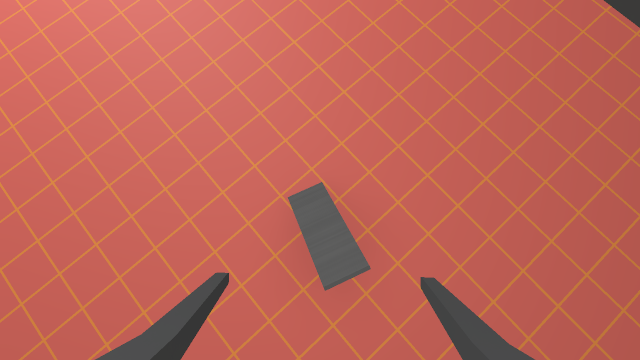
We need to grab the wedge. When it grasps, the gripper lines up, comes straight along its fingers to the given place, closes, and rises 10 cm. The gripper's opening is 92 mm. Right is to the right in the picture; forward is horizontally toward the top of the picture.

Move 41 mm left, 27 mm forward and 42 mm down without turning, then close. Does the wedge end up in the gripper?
No

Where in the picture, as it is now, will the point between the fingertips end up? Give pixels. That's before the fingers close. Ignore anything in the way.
(259, 228)

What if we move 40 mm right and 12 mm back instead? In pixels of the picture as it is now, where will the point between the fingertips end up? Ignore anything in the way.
(409, 307)

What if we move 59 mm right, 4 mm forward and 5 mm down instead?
(443, 270)

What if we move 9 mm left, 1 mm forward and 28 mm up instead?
(301, 281)
